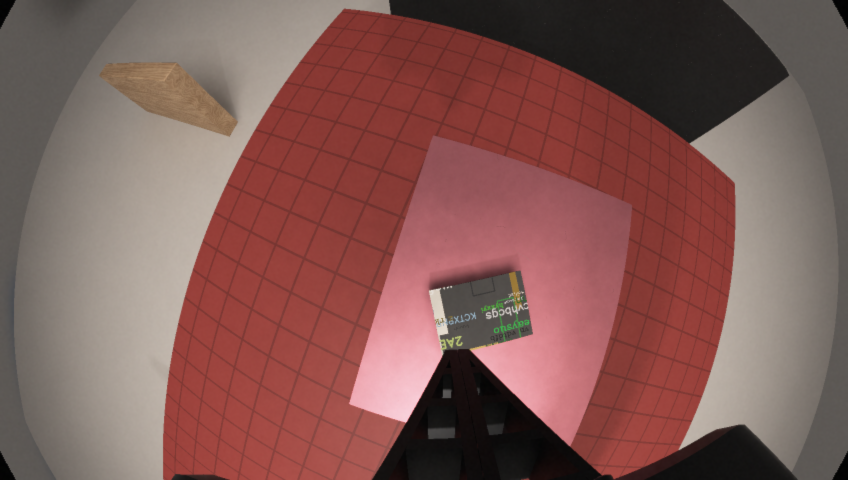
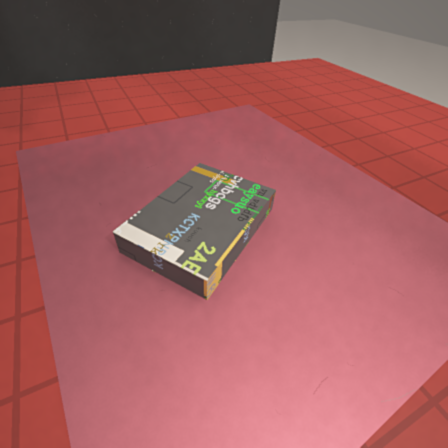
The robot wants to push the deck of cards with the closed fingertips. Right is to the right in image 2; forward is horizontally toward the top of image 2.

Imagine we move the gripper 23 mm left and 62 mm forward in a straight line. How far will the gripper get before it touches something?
All the way
